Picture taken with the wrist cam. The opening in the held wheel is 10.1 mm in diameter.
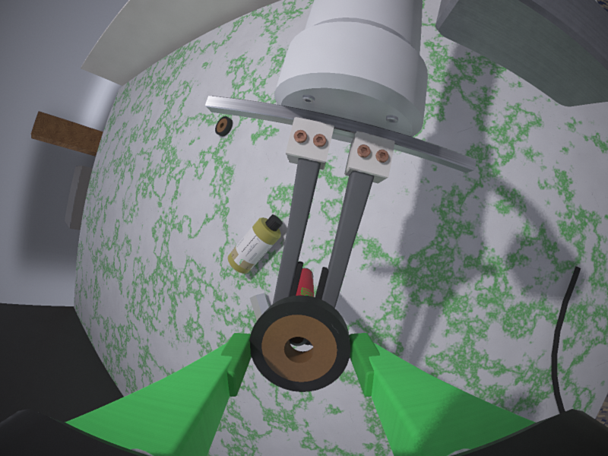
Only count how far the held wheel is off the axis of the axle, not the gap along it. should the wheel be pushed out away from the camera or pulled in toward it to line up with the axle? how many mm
pushed out away from the camera, 1 mm
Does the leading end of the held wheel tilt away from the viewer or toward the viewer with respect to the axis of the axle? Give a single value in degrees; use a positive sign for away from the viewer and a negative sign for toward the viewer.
0
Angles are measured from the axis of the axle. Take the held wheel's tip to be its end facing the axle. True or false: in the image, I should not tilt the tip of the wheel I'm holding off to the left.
False
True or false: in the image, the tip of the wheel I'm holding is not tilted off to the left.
True
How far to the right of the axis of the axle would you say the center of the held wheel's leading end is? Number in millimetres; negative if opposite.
2
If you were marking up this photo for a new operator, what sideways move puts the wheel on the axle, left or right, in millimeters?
Left, 2 mm
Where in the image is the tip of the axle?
(297, 337)
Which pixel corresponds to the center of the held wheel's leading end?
(302, 339)
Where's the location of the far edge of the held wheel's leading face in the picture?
(298, 378)
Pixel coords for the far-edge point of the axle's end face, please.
(296, 343)
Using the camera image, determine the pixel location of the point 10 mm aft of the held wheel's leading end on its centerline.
(298, 350)
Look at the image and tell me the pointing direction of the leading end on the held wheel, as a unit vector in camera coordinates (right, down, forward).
[0.12, 0.01, 0.99]
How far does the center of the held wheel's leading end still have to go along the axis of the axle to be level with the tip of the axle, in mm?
4 mm
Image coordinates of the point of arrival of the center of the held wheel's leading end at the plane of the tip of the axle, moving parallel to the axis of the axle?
(302, 335)
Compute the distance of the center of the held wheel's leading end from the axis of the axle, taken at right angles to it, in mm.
2 mm
